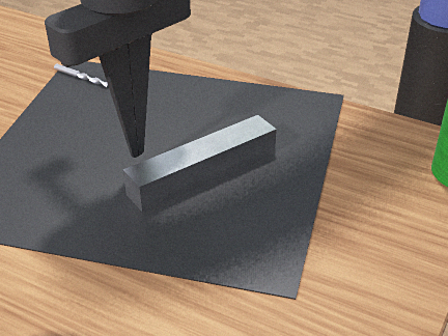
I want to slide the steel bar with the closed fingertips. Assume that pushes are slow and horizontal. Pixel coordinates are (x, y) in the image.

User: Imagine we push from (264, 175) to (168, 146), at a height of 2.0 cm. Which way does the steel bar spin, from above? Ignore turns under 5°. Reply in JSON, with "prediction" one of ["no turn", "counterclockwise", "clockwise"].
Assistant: {"prediction": "counterclockwise"}
